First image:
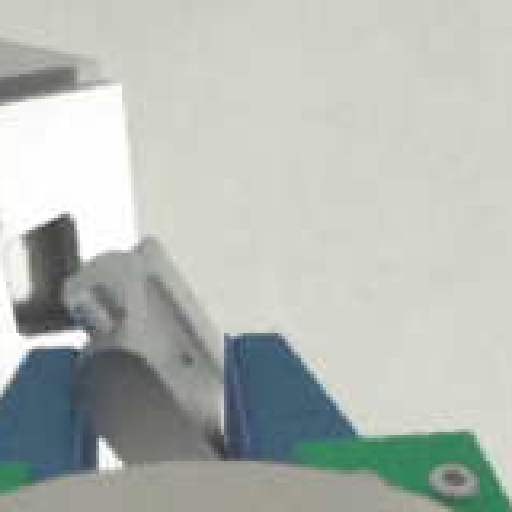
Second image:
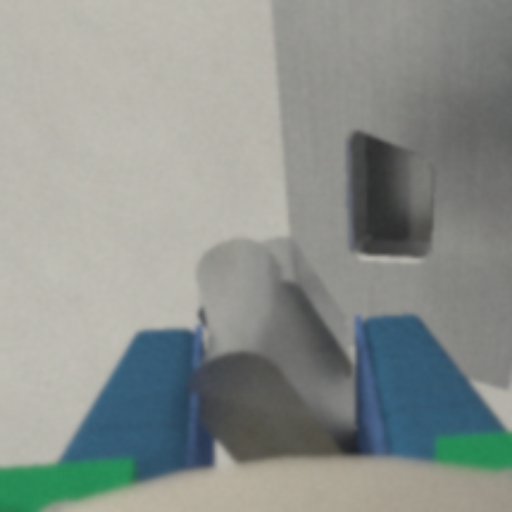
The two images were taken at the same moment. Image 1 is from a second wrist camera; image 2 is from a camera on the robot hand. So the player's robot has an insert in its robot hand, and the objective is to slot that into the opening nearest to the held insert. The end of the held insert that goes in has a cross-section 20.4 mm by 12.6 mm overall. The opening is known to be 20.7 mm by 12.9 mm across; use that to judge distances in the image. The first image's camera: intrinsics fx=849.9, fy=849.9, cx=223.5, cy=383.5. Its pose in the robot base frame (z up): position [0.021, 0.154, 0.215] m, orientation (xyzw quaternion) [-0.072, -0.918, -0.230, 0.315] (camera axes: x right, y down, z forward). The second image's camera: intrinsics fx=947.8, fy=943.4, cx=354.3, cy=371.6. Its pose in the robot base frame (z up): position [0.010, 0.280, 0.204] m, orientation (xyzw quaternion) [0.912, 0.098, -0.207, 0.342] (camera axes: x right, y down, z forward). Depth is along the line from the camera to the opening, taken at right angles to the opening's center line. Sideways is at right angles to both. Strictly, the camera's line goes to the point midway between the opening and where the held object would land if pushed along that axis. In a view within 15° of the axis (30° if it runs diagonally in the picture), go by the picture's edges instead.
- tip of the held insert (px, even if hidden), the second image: [279, 297]
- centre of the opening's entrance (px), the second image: [389, 204]
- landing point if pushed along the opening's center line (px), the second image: [359, 213]
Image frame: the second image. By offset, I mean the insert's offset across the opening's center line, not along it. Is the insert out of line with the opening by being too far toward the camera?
No
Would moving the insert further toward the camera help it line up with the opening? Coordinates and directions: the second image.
Yes
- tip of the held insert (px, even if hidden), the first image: [151, 304]
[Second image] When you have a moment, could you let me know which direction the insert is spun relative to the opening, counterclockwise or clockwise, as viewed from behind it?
Counterclockwise
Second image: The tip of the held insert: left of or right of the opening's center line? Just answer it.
left
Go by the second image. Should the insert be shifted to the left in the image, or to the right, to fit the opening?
It should be shifted to the right.
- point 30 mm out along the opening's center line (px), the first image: [146, 344]
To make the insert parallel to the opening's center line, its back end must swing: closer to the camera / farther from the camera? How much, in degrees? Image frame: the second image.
25° farther
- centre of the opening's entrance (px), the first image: [47, 281]
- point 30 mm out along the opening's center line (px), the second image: [289, 314]
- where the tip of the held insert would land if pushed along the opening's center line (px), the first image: [71, 259]
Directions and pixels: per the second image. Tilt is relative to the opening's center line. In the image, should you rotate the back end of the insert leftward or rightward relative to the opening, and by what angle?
Leftward, 22°
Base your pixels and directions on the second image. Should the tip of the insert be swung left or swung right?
It should be swung right.
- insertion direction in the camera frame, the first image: [-0.61, -0.38, 0.70]
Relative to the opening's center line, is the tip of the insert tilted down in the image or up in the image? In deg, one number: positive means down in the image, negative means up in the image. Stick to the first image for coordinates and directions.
-25
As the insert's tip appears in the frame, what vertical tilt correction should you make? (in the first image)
Tip tilted down
